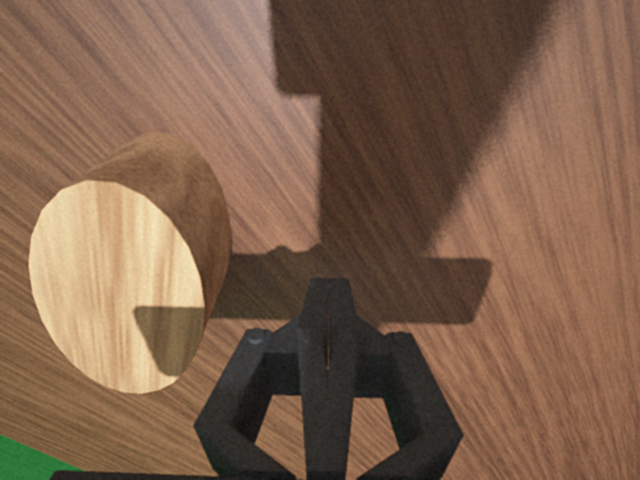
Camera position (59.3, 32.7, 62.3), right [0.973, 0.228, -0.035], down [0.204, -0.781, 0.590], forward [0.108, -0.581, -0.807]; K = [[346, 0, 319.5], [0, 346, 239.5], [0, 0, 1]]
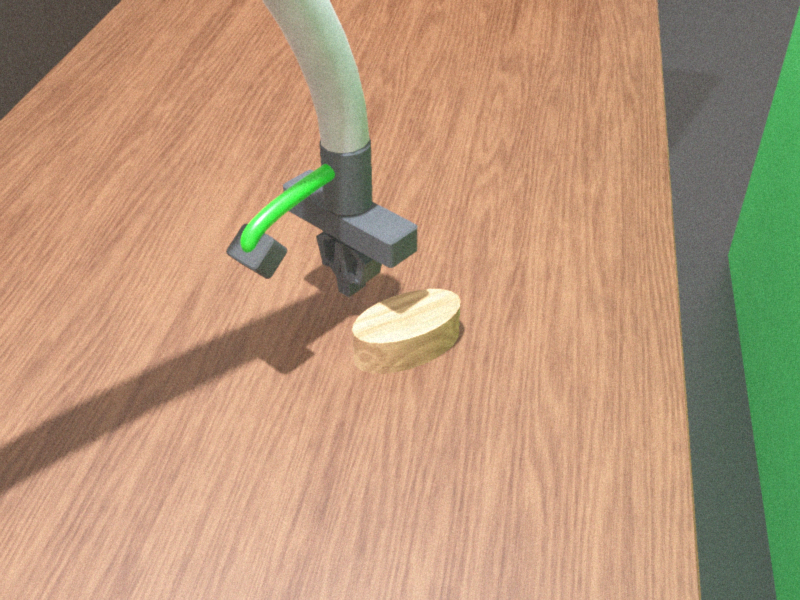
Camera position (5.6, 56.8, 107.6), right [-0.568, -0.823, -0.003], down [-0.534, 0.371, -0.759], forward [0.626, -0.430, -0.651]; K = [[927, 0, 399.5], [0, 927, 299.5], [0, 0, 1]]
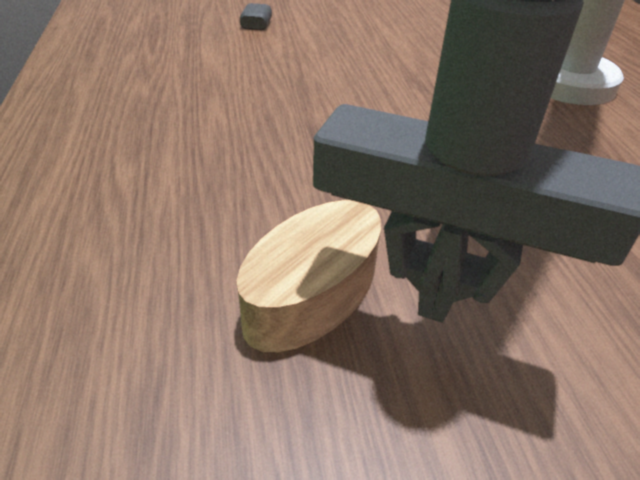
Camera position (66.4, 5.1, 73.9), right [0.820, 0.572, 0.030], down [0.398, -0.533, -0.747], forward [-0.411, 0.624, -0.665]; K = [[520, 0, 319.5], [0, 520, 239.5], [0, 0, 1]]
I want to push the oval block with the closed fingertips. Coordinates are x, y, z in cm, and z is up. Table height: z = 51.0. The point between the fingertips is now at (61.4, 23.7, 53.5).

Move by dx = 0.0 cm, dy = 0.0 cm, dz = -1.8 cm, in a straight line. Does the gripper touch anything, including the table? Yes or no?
No

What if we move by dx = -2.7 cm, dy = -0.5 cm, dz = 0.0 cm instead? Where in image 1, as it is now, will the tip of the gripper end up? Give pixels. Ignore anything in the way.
(253, 296)

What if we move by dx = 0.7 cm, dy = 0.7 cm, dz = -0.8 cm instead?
(352, 276)

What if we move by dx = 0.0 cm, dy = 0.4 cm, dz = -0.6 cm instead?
(332, 280)
